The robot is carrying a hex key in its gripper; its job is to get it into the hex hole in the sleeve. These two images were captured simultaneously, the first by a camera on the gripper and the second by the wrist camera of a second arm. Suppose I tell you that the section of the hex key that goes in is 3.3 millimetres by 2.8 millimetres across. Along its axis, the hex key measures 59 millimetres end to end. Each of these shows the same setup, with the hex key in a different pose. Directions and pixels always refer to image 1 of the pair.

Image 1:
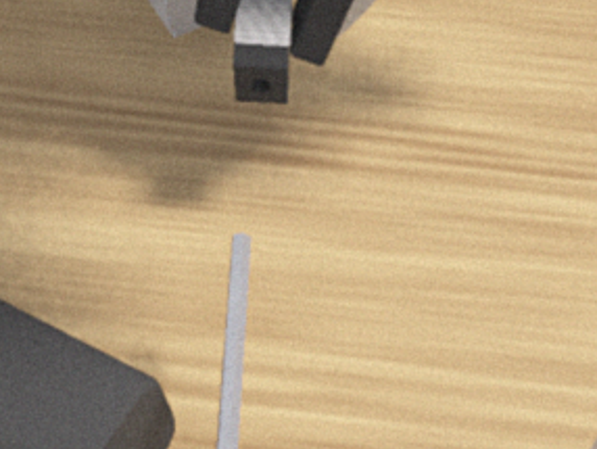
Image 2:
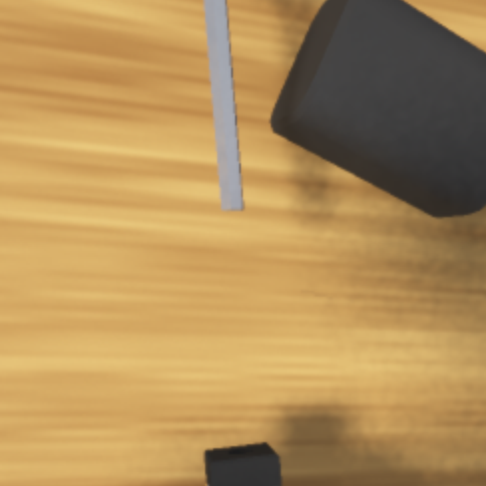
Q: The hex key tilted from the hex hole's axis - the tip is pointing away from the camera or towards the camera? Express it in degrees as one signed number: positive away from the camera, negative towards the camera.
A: 0
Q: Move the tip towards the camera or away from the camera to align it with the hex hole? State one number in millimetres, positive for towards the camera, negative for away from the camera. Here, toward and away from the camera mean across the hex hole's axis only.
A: -3.5
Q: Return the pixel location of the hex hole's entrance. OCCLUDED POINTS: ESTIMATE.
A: [260, 85]
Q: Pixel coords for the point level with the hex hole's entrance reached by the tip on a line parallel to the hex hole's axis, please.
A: [253, 71]
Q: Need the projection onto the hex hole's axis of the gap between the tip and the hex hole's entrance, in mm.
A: 34.1 mm

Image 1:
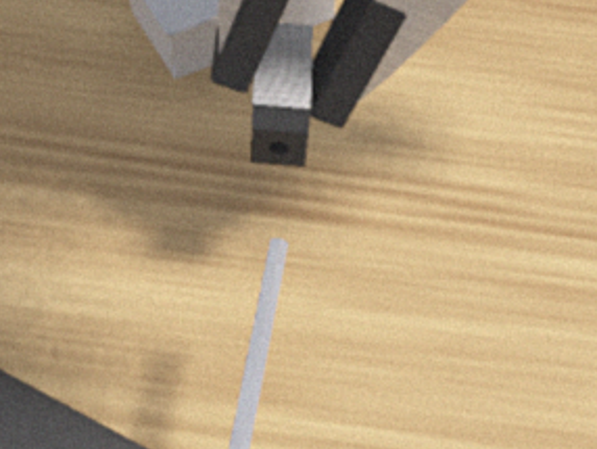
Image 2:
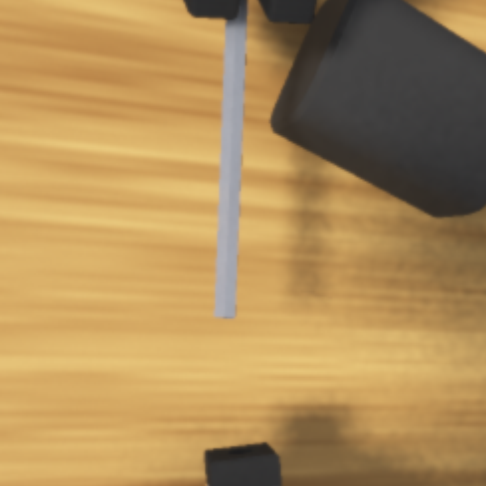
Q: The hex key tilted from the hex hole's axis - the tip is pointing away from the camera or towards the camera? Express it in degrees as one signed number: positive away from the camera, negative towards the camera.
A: 0
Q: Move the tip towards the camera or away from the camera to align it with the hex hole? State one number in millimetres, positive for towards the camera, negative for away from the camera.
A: -1.1
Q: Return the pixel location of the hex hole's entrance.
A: [279, 148]
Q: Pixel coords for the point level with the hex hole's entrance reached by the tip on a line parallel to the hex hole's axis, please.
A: [283, 145]
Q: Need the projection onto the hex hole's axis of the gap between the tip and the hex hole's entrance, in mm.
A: 19.4 mm

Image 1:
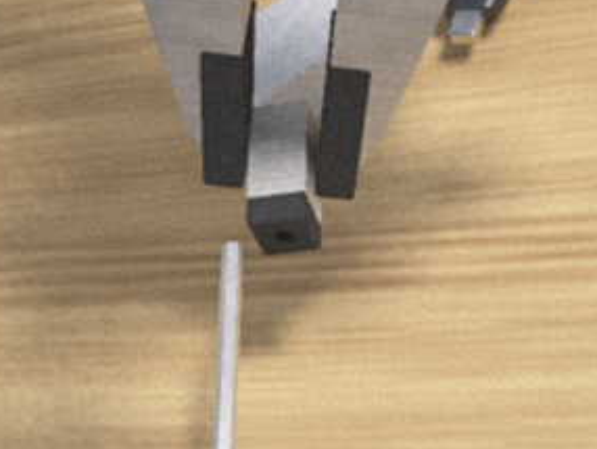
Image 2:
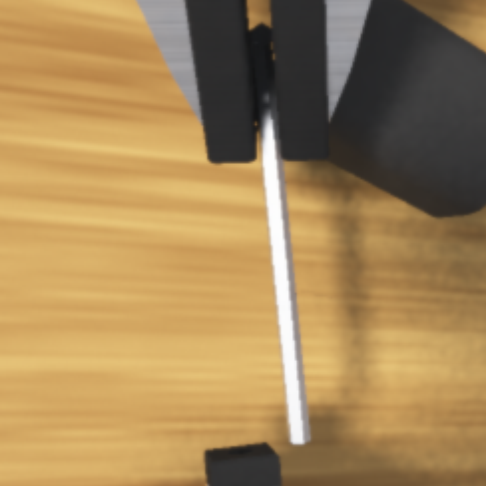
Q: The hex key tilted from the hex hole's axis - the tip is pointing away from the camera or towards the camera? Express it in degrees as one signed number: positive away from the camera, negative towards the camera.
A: 2
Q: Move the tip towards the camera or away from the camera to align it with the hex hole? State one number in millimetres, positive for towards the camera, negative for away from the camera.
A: 3.2
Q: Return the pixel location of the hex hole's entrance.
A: [284, 237]
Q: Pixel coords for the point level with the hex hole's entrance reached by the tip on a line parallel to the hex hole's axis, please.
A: [232, 245]
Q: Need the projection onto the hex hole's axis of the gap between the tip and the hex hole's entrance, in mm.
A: 0.2 mm

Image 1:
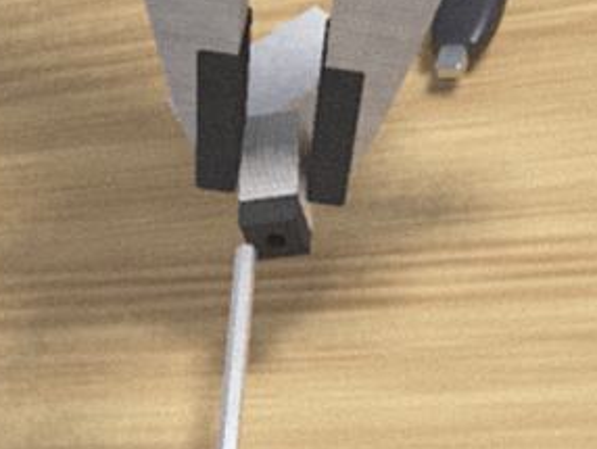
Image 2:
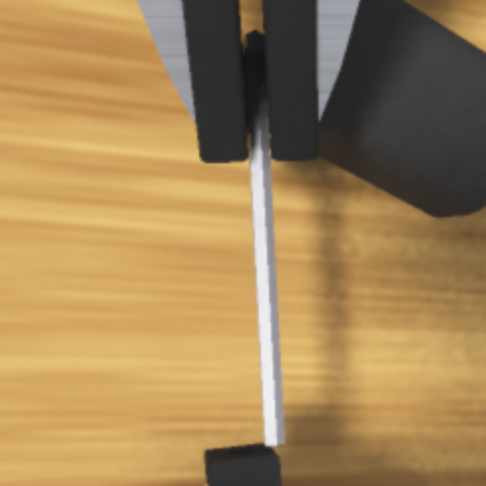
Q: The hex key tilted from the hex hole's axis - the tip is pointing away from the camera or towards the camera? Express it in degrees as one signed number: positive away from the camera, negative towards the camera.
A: -2
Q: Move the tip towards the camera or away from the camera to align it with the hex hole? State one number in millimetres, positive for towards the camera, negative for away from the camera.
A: 2.5
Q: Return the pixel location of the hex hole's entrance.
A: [275, 240]
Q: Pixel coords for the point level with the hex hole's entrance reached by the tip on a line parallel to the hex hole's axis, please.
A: [246, 248]
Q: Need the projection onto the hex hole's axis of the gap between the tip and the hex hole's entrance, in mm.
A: 0.2 mm
